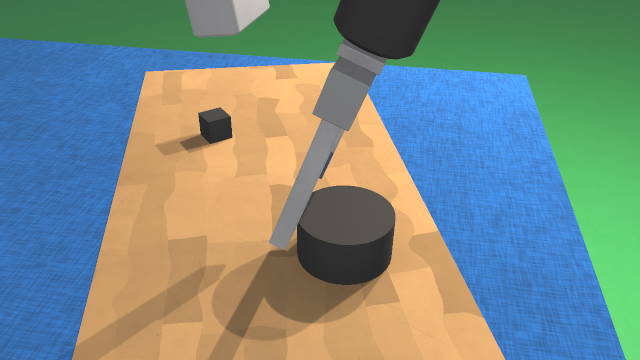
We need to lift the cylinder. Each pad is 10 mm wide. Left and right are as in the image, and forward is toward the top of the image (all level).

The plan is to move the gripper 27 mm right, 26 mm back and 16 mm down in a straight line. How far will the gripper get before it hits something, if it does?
About 23 mm
